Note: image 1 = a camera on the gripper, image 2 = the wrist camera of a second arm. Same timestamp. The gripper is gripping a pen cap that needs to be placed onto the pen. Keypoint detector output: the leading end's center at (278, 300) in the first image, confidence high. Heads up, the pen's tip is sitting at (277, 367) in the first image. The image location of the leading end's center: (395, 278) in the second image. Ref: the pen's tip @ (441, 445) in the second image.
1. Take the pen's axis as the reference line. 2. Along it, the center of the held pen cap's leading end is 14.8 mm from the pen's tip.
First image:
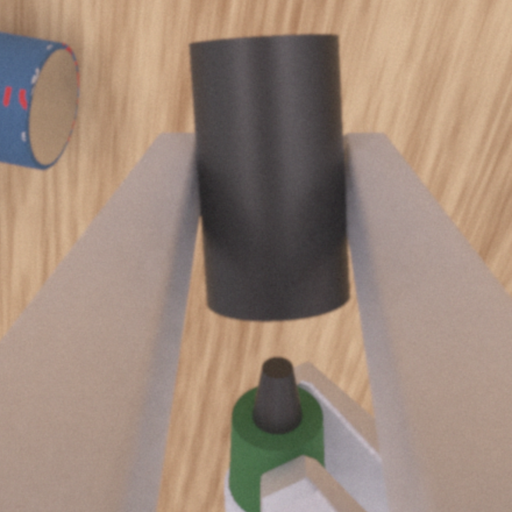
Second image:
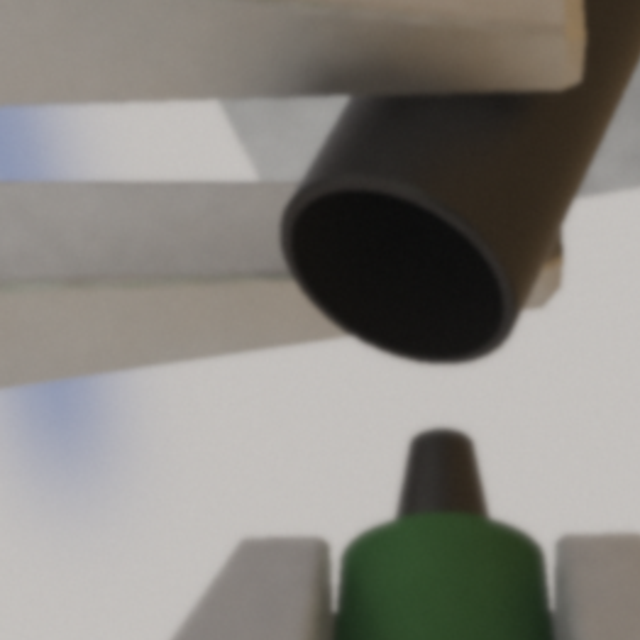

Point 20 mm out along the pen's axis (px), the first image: (278, 254)
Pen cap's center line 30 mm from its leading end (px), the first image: (265, 75)
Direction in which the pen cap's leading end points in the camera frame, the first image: [0.06, 0.99, 0.13]
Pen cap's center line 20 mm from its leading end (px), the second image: (488, 101)
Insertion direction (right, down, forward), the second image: [0.01, 0.89, -0.45]
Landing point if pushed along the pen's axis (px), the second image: (395, 445)
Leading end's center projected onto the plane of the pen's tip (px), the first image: (278, 383)
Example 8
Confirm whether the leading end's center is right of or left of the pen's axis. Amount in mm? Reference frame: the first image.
Right, 0.1 mm
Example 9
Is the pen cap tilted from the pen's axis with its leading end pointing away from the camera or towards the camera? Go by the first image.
Towards
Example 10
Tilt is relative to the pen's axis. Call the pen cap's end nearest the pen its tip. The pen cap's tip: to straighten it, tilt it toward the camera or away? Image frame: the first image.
Away, by 21.6°.
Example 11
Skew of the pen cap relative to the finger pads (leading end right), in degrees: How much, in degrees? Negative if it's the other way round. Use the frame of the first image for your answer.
+3.2
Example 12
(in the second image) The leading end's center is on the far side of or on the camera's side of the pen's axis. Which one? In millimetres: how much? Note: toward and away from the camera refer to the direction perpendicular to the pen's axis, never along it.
0.0 mm
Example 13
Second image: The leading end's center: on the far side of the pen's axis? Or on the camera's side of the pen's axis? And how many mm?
0.0 mm
